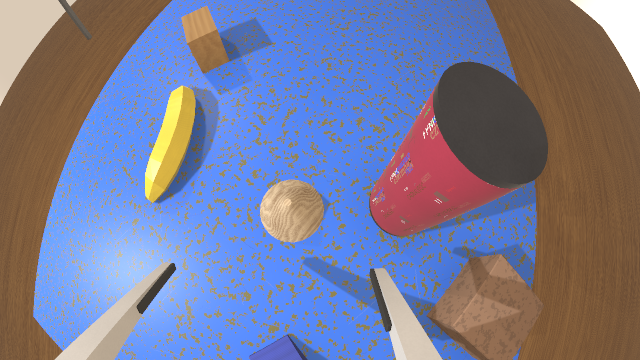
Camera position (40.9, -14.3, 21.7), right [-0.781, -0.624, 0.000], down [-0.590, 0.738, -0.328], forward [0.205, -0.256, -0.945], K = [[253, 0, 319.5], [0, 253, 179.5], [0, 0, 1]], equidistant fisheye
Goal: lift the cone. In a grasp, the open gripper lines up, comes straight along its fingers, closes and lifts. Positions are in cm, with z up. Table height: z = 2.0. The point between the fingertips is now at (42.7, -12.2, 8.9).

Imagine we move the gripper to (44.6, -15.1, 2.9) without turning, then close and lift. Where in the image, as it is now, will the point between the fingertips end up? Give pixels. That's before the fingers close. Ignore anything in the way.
(288, 225)

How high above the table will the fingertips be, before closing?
0.9 cm

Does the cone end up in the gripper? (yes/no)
no

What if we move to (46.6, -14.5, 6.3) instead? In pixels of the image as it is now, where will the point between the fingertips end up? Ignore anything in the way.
(252, 203)

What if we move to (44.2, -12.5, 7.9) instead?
(251, 251)
